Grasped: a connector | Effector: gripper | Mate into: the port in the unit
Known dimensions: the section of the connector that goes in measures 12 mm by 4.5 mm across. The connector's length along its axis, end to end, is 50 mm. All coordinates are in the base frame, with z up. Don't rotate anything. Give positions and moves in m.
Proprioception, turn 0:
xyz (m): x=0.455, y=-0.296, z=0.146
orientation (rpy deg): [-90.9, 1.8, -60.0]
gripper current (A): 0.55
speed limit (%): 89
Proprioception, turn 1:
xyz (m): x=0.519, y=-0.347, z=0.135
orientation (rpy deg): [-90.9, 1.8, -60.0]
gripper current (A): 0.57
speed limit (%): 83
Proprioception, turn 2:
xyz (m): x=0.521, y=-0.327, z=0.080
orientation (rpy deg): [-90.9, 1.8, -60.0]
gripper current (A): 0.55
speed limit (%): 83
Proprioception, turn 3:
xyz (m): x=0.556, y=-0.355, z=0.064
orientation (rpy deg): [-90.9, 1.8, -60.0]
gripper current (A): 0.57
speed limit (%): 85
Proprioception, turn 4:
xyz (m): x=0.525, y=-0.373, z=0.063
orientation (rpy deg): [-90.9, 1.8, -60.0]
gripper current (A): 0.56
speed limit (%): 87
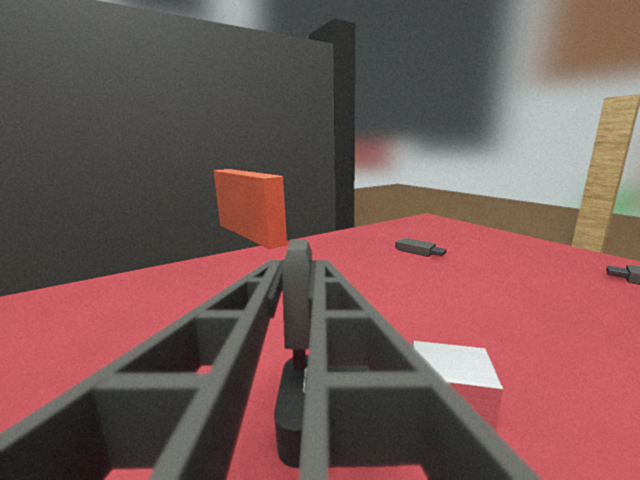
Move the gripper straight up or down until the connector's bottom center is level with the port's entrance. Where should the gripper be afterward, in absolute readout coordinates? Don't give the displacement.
x=0.525, y=-0.373, z=0.056
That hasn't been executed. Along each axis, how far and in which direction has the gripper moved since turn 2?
x=0.004, y=-0.046, z=-0.017
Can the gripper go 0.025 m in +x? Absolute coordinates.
x=0.550, y=-0.373, z=0.063
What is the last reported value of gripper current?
0.56 A
